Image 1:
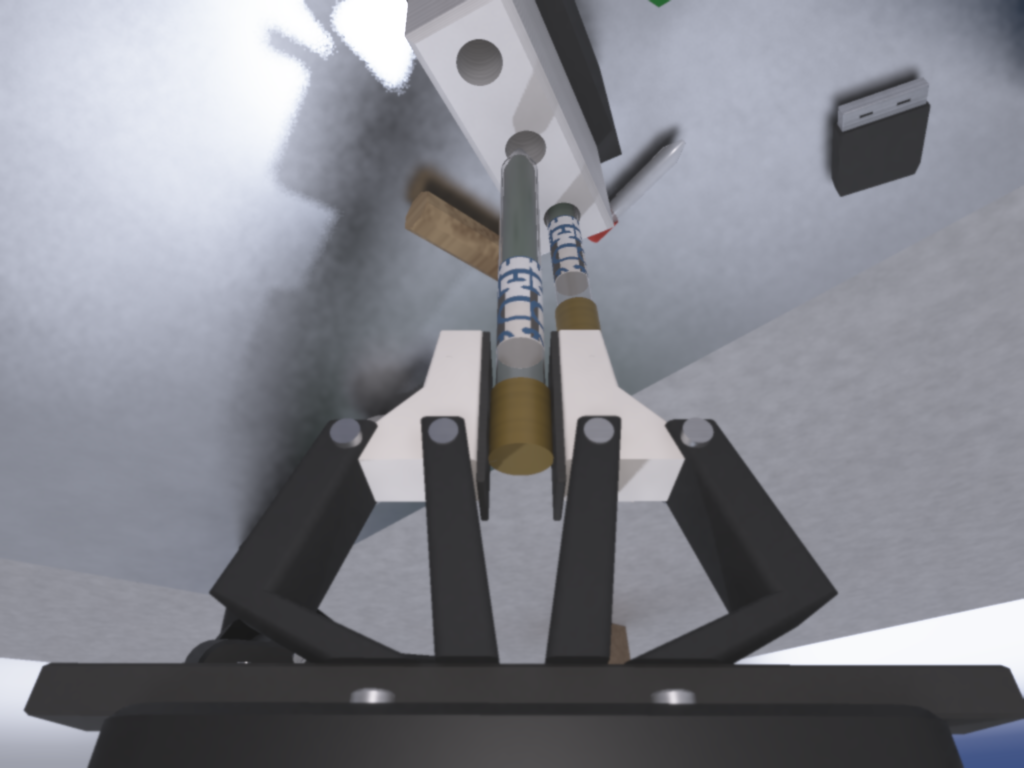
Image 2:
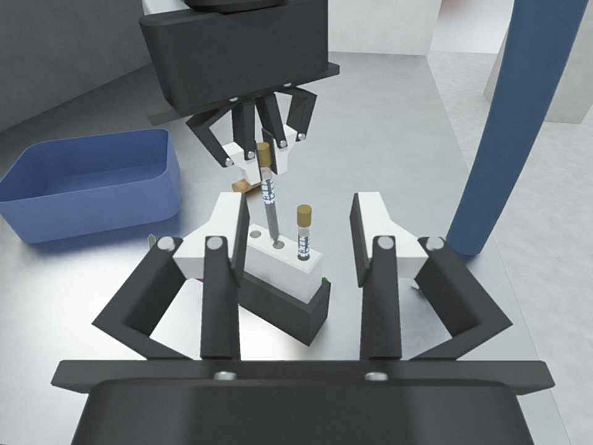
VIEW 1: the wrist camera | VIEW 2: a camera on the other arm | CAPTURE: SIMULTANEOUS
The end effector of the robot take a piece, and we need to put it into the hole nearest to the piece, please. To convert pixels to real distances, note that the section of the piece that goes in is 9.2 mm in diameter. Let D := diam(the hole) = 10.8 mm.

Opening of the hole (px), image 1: (525, 149)
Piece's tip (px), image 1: (519, 152)
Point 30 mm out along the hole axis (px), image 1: (533, 225)
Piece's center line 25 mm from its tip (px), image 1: (519, 213)
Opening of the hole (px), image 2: (278, 244)
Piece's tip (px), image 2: (275, 241)
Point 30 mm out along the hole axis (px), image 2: (277, 218)
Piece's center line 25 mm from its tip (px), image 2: (272, 219)
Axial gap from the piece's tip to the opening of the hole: 3.2 mm
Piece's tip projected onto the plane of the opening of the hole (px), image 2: (275, 244)
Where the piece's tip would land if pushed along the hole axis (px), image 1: (518, 144)
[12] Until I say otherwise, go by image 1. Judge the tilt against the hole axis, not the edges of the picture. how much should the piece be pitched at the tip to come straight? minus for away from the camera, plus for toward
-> +2°
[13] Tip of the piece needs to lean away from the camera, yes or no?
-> No
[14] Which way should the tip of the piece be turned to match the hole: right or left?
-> Left
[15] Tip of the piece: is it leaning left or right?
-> Right.
